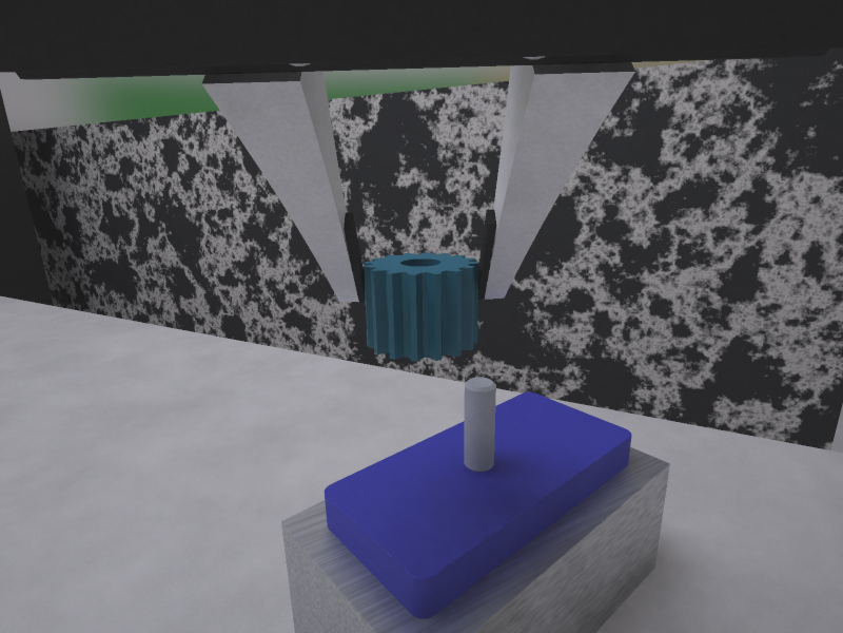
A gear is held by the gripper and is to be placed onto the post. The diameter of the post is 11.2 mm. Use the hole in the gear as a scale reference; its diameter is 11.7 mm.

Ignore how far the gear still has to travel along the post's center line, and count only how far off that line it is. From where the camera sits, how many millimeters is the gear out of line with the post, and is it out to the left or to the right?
18.9 mm, to the left
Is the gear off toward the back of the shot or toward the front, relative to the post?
Toward the front
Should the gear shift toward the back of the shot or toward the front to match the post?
Toward the back
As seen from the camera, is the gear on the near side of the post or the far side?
near
